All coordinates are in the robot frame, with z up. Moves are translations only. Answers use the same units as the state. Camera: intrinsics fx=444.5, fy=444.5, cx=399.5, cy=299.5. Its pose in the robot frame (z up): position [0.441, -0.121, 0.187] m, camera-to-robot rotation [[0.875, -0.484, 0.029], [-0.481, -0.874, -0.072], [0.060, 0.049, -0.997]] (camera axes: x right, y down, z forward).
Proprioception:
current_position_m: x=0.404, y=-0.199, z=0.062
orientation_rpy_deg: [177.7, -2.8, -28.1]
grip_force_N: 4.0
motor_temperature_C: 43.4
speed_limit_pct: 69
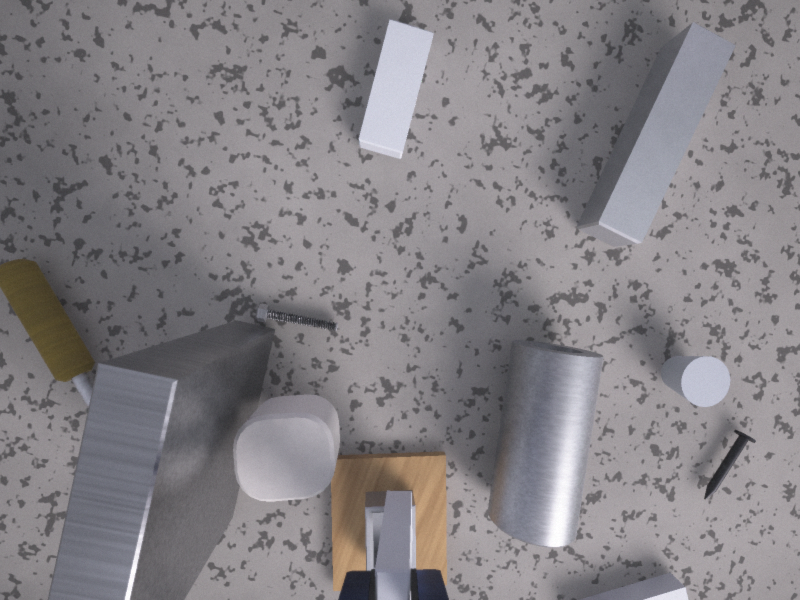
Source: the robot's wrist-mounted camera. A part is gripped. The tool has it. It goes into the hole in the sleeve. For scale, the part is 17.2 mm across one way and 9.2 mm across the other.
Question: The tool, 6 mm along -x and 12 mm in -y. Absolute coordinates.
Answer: x=0.398, y=-0.211, z=0.062

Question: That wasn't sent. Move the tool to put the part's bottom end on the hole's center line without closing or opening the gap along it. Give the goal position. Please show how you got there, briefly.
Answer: Now at x=0.404, y=-0.199, z=0.062
Move by x=-0.009, y=-0.009, z=0.000
x: 0.404 - 0.009 = 0.395
y: -0.199 - 0.009 = -0.208
z: 0.062 + 0.000 = 0.062
So: x=0.395, y=-0.208, z=0.062

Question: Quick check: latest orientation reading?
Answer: [177.7, -2.8, -28.1]
